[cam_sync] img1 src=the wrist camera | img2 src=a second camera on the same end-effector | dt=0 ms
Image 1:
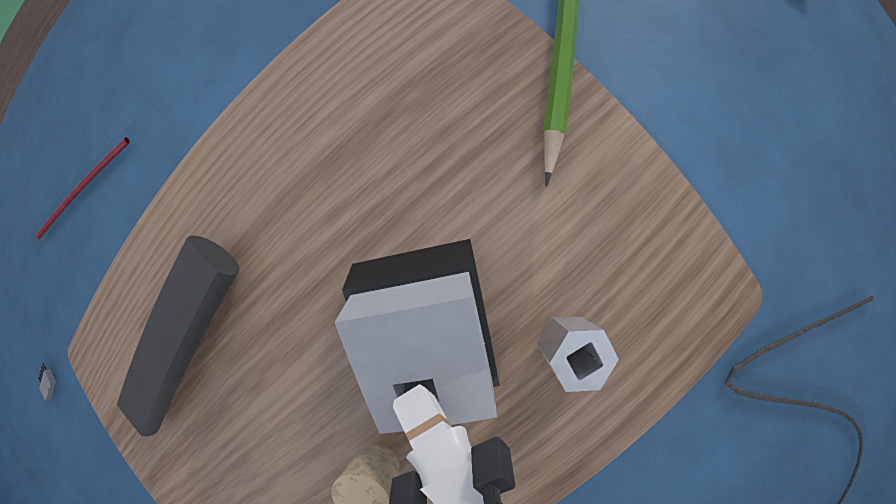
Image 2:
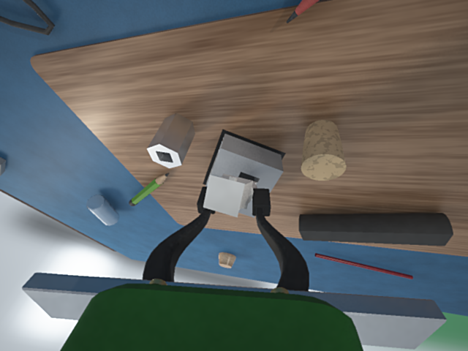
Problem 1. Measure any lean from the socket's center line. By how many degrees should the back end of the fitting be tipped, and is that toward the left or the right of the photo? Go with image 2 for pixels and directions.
12.2°, toward the right.

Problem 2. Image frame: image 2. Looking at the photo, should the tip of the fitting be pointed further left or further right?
It should be pointed further left.

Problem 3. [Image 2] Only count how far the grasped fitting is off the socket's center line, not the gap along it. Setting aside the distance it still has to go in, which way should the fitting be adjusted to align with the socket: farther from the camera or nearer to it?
Nearer

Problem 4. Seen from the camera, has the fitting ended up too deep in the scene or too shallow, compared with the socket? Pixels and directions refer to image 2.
Too deep

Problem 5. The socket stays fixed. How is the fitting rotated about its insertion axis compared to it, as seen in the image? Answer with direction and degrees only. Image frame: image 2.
counterclockwise 14.0 degrees

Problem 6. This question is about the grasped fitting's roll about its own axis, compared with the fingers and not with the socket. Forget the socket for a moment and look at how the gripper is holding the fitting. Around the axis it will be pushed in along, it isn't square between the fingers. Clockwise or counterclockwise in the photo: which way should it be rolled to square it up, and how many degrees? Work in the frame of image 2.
counterclockwise, 11.1 degrees

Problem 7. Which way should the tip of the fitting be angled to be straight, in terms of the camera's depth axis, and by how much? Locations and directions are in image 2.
Toward the camera, 32.5°

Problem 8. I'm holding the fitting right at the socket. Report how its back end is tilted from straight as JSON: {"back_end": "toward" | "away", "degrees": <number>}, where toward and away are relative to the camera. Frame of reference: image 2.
{"back_end": "toward", "degrees": 32.5}

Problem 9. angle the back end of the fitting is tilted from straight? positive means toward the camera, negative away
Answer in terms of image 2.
+32.5°
